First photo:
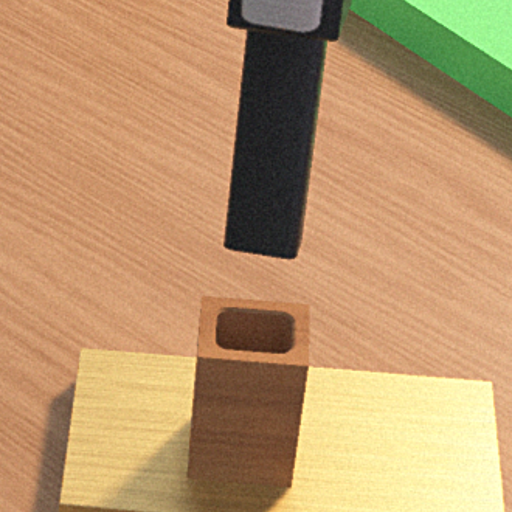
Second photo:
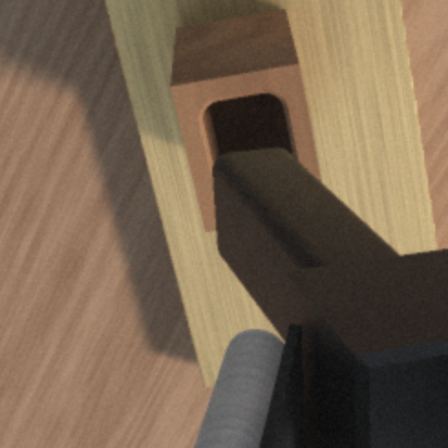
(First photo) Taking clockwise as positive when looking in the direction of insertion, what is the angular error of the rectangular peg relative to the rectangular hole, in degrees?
9°
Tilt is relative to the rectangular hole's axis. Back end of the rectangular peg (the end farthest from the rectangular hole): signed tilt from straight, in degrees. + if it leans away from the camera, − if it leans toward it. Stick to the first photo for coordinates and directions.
14°
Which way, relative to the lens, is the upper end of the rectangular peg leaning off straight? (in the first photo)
Away from the lens
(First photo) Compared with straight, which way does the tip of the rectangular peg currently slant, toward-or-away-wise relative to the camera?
Toward the camera
